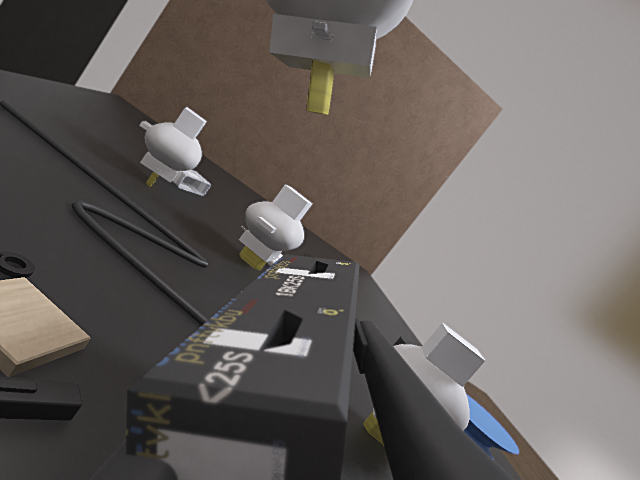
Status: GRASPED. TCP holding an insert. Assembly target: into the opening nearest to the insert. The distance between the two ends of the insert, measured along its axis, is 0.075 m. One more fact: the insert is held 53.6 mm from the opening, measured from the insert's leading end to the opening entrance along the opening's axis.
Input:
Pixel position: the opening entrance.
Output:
(319, 267)
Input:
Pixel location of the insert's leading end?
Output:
(318, 113)
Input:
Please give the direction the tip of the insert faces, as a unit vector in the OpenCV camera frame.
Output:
[-0.14, 0.95, 0.27]
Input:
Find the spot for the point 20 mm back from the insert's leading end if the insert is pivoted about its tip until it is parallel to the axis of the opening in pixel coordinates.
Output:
(324, 50)
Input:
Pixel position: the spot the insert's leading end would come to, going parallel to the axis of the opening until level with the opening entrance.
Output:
(305, 269)
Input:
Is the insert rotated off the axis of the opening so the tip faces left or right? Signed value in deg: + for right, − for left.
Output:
-3
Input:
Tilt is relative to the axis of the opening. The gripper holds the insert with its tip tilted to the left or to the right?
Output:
The tip is tilted to the left.
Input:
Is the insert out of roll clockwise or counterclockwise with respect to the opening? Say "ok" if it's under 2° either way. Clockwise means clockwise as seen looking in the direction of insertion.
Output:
ok
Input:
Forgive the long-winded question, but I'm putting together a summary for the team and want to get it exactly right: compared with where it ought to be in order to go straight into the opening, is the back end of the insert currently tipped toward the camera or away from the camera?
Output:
Toward
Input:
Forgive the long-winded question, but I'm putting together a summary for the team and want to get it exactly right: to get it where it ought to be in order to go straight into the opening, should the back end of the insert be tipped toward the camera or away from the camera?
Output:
Away
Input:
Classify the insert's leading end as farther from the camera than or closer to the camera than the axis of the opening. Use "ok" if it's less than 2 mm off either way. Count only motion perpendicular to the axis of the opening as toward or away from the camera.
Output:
closer
